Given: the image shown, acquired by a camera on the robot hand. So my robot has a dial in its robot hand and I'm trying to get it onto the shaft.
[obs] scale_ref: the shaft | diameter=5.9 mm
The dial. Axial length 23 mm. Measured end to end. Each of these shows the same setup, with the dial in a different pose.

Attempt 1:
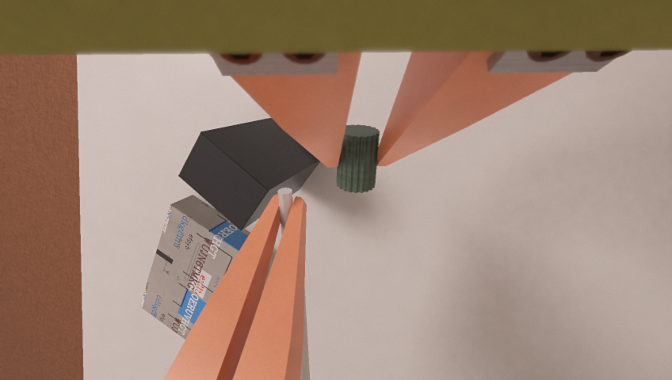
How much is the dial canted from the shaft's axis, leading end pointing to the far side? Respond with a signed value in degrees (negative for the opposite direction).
1
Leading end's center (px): (355, 184)
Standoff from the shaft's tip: 1 mm

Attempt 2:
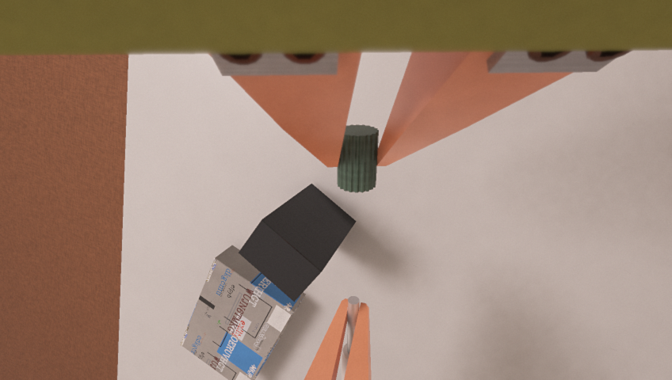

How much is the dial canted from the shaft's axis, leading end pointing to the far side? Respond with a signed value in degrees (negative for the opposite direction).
0
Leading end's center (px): (356, 184)
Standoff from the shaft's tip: 64 mm

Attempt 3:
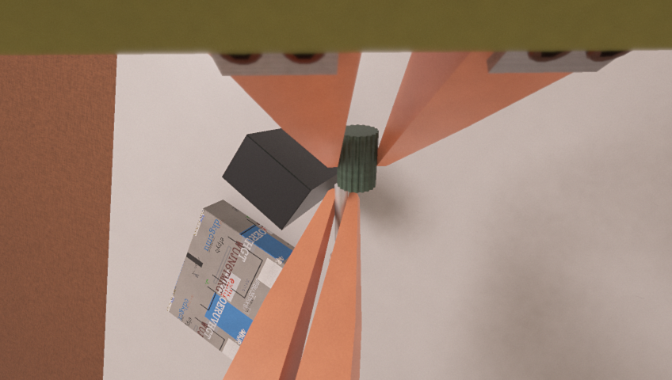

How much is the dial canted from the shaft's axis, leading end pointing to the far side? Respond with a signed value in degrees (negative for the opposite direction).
4
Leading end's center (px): (356, 184)
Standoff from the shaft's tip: 2 mm

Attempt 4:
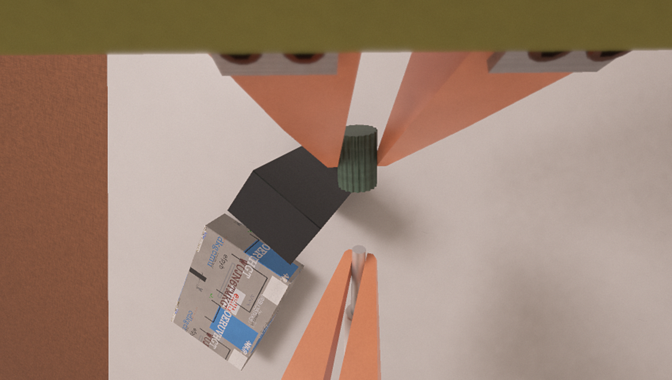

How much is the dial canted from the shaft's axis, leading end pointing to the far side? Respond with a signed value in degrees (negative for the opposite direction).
-1
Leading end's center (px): (357, 184)
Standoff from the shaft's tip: 25 mm

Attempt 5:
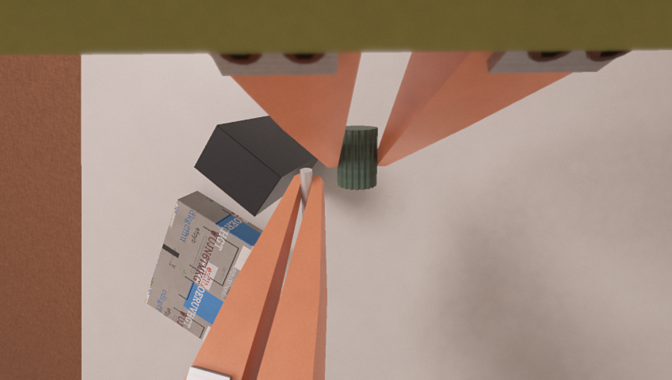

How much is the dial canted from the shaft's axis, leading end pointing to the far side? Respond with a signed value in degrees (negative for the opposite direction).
-8
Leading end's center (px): (357, 184)
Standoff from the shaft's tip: 1 mm

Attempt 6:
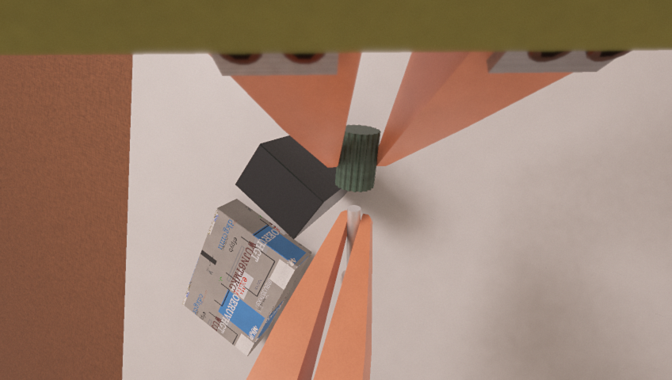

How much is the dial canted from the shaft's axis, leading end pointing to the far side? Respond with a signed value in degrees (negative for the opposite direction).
-2
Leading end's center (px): (354, 184)
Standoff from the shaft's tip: 11 mm

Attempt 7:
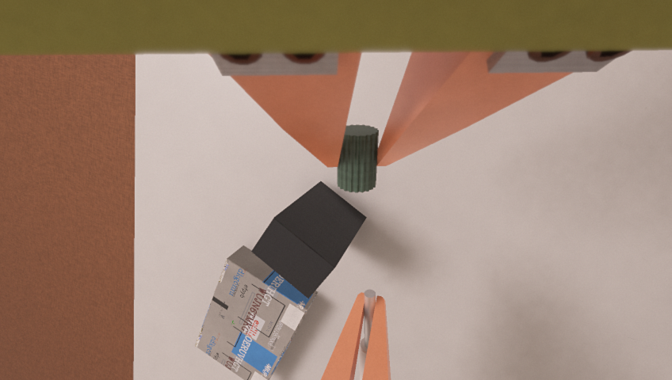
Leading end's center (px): (356, 184)
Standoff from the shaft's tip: 62 mm

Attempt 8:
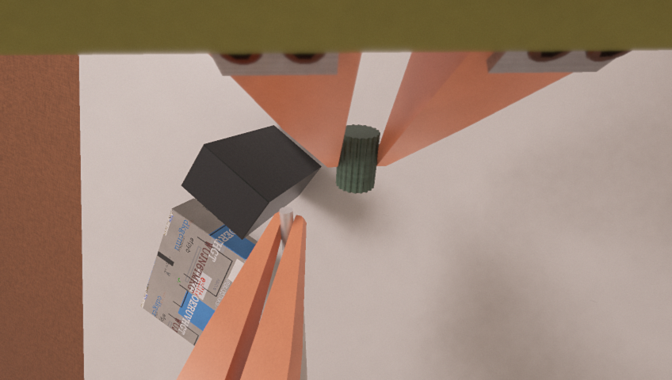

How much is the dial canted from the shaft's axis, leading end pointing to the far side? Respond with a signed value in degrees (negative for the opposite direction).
3
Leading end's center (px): (355, 184)
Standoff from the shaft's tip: 12 mm
